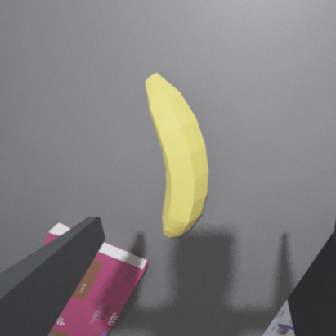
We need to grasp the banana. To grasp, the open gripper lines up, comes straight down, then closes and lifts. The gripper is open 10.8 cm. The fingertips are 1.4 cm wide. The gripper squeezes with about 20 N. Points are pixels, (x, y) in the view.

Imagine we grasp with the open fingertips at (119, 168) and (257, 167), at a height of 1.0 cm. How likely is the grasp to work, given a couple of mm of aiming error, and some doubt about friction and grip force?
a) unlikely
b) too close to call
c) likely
c
